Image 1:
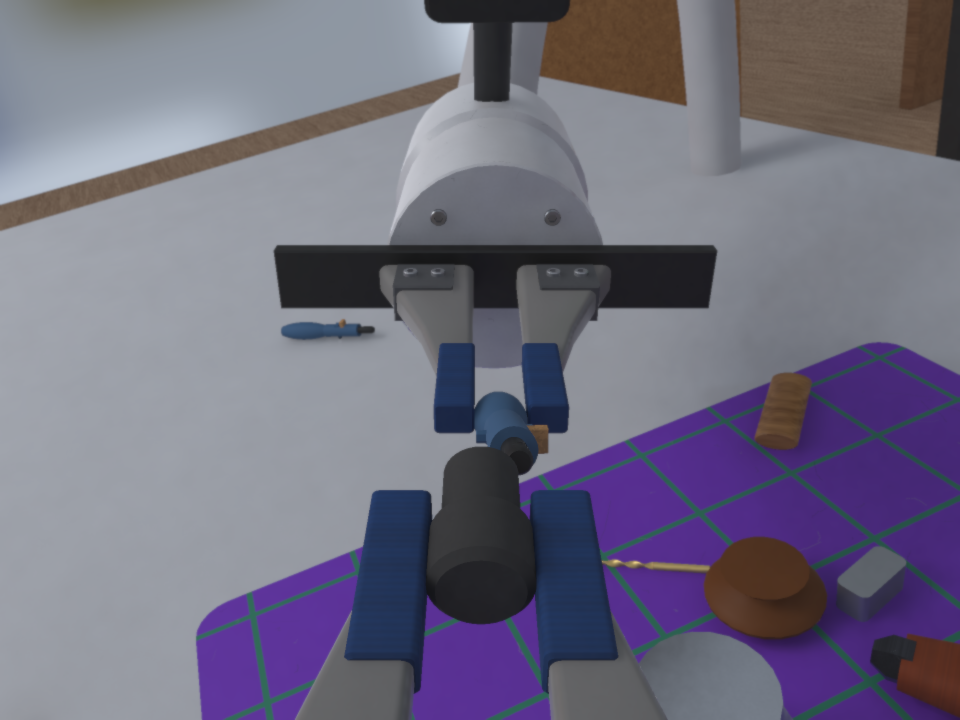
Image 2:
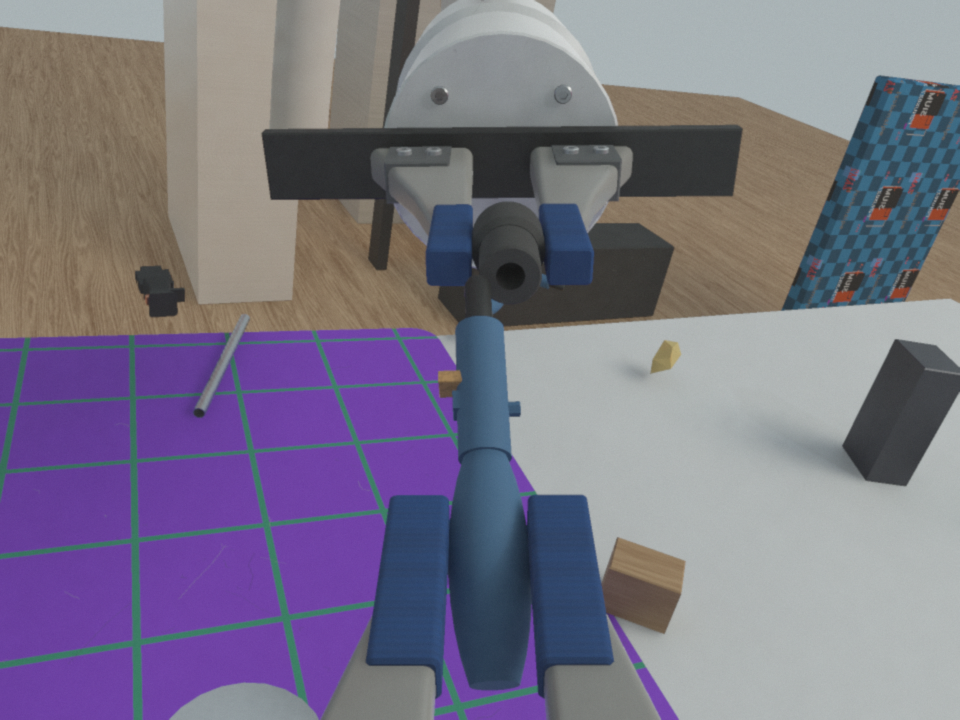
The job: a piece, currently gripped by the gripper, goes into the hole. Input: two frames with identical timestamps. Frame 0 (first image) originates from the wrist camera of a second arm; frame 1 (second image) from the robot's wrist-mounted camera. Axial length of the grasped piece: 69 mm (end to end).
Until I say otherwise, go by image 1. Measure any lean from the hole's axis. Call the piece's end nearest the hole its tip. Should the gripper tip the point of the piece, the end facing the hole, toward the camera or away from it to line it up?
Away from it
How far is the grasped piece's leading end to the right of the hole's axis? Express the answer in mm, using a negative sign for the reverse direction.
6
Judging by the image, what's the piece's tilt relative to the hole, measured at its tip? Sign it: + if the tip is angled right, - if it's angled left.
3°
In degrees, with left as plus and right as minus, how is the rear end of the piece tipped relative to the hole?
+3°
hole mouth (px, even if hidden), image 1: (480,474)
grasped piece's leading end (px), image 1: (519,462)
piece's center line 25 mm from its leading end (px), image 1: (508,437)
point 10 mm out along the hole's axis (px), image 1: (480,435)
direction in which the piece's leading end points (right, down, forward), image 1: [0.03, 0.06, -1.00]
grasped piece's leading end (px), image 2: (477,281)
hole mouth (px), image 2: (510,276)
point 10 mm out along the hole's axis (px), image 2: (512,298)
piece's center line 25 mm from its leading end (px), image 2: (482,399)
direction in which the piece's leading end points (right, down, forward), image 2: [-0.04, -0.84, 0.54]
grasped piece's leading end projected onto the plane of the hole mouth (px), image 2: (477,275)
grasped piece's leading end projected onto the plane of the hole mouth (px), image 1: (519,473)
